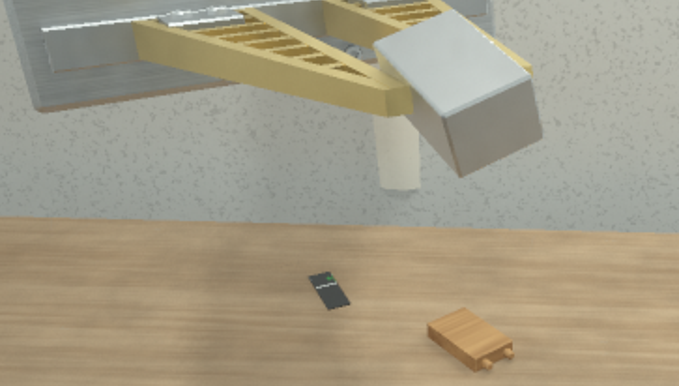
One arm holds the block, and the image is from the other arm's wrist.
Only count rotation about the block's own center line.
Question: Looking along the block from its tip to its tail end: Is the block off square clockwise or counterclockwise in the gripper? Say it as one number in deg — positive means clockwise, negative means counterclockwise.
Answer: -16
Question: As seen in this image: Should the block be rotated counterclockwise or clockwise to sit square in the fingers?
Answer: Clockwise
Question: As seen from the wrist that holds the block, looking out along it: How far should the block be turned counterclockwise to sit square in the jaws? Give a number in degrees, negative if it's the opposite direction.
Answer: 16
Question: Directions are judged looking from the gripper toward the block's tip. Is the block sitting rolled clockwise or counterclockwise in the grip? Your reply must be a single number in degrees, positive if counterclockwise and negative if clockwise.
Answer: -16
